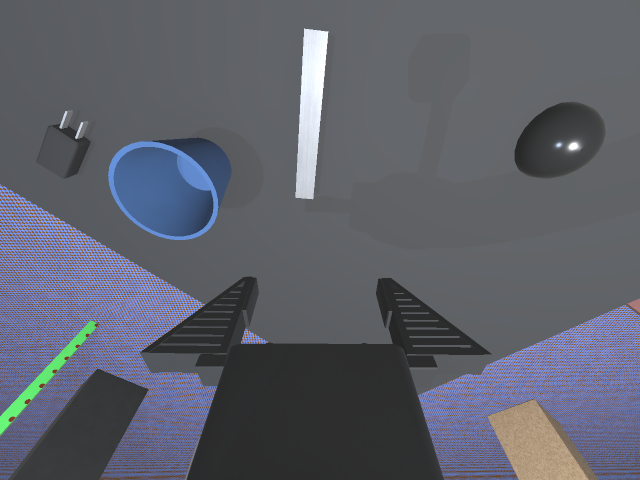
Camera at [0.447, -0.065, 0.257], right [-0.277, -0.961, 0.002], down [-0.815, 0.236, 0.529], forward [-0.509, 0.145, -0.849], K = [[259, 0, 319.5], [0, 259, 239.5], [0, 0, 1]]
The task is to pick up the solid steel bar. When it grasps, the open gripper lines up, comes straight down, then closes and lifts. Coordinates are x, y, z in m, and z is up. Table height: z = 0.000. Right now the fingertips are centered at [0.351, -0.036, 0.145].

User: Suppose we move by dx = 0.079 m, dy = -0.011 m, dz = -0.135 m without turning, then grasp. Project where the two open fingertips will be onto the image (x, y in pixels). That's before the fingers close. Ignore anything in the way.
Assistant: [265, 106] and [344, 108]

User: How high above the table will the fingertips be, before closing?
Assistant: 0.010 m

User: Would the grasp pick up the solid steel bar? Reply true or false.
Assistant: true
